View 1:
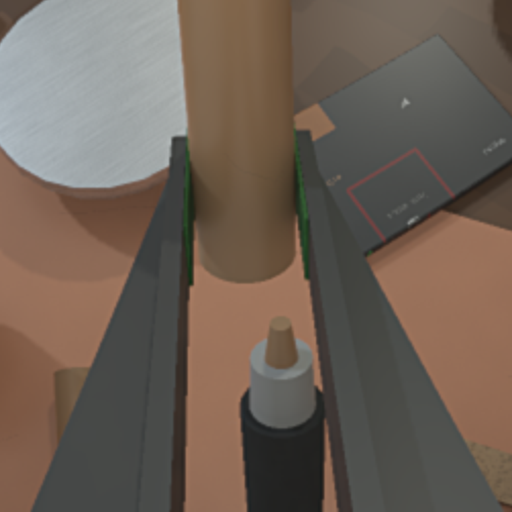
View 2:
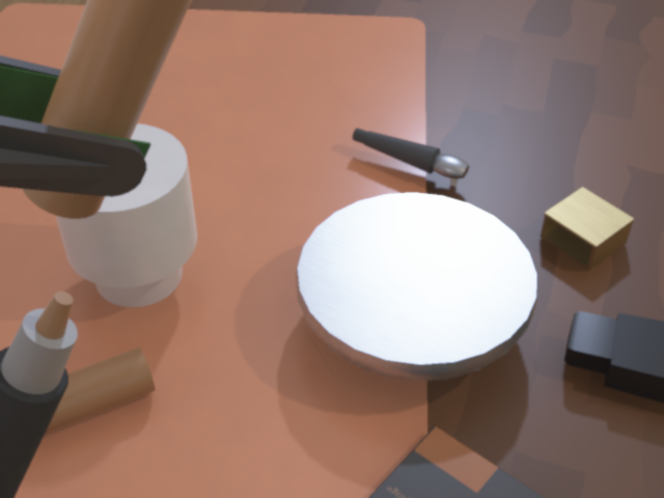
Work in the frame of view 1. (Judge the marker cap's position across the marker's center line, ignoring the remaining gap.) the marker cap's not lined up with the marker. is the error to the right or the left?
to the left

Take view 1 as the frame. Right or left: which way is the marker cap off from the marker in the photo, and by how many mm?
Left, 5.5 mm

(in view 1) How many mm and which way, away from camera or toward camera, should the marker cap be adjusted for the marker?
7.4 mm away from the camera.

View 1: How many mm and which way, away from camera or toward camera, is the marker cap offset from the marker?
7.4 mm toward the camera.

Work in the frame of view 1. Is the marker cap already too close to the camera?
Yes
